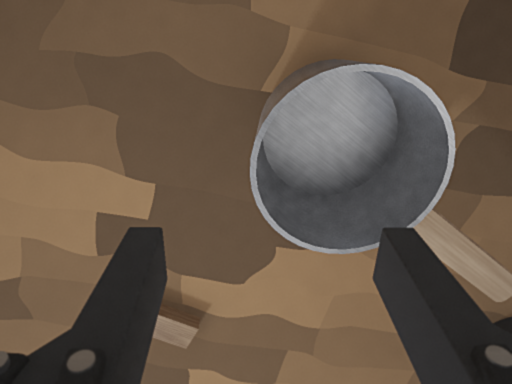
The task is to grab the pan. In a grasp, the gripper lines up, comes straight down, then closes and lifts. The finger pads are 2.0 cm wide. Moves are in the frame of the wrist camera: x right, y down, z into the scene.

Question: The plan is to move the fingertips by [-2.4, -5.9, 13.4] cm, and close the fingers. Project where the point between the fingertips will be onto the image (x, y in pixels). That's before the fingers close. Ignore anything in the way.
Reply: [226, 130]

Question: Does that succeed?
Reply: Yes.

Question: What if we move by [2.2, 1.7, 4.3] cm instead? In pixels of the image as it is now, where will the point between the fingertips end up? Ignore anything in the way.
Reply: [321, 279]

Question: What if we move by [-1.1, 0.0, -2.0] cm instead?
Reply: [234, 267]
